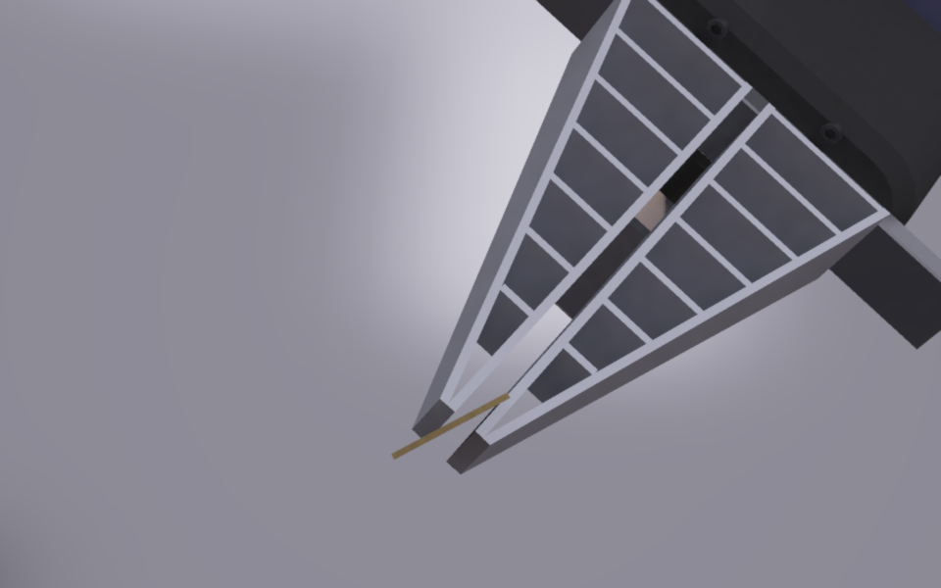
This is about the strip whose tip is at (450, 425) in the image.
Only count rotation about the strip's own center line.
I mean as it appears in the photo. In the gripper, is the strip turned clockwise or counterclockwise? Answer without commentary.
clockwise
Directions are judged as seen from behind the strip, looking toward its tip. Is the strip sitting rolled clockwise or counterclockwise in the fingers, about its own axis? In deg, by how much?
counterclockwise, 19°
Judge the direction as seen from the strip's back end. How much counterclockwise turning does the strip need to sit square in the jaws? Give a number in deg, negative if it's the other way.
-19
